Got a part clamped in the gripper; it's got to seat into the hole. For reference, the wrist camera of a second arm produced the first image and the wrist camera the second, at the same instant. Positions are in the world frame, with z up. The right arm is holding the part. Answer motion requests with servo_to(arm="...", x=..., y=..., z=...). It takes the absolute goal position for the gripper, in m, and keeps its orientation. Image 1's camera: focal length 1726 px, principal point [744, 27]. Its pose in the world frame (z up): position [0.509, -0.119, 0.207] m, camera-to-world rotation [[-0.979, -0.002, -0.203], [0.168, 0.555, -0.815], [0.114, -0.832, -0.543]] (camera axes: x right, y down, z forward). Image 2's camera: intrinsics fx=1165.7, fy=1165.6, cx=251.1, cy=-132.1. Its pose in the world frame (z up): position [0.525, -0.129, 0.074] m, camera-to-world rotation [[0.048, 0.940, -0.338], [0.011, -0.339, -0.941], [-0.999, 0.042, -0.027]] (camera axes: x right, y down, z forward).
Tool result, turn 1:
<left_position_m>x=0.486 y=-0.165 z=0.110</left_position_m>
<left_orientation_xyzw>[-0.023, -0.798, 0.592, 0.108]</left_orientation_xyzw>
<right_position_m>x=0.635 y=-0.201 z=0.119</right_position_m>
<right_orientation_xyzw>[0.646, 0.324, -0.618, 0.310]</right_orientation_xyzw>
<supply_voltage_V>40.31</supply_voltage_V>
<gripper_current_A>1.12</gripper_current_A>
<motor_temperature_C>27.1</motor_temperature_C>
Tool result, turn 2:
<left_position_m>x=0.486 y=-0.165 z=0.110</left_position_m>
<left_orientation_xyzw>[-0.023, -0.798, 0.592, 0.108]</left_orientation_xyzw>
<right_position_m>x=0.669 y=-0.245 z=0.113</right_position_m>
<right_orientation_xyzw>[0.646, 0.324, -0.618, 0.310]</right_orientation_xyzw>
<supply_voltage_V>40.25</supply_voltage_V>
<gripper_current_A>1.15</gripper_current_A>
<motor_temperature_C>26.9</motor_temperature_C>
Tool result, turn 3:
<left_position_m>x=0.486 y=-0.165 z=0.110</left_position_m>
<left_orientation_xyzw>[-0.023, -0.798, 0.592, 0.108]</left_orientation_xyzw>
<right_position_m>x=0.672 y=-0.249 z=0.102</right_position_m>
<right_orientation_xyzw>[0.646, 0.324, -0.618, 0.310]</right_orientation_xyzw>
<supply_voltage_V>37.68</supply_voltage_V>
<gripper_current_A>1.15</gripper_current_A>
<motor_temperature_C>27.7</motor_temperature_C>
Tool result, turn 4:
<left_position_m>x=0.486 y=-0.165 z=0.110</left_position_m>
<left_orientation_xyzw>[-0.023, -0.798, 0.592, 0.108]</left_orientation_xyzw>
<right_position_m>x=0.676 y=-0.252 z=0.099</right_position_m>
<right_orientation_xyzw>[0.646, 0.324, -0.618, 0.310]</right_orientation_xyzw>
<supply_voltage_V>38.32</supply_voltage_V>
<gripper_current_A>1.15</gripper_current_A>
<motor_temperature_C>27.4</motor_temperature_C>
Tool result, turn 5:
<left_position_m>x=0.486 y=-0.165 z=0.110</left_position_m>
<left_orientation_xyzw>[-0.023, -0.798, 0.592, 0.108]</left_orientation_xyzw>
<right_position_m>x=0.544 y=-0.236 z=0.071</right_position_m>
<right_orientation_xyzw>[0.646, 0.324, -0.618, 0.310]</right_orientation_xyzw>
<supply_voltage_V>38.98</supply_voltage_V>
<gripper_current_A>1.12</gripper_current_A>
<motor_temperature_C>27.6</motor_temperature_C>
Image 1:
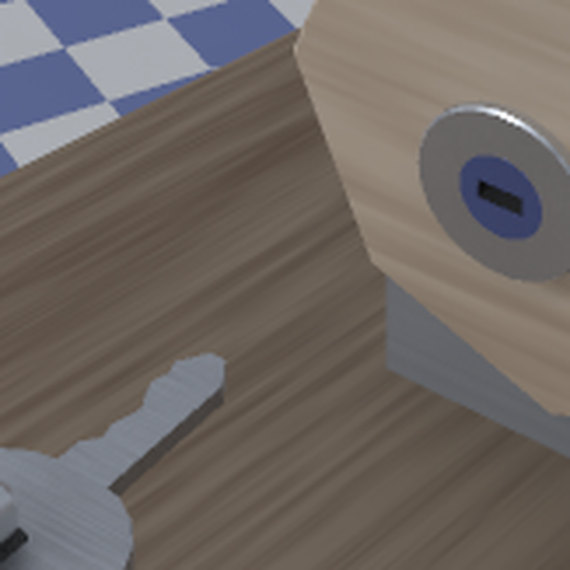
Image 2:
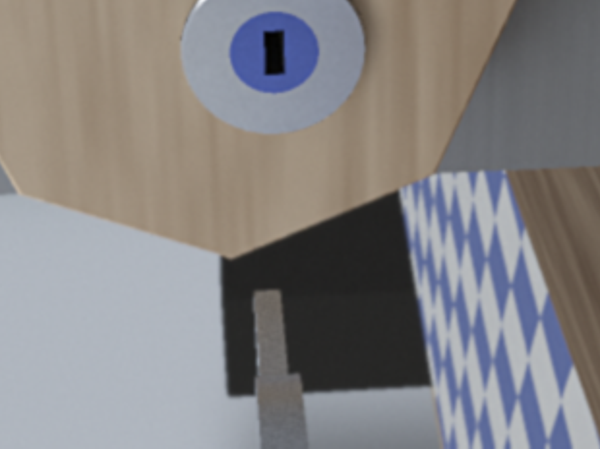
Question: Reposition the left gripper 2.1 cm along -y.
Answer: servo_to(arm="left", x=0.486, y=-0.186, z=0.110)
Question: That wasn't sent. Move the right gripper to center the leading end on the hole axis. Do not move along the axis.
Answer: servo_to(arm="right", x=0.539, y=-0.232, z=0.068)
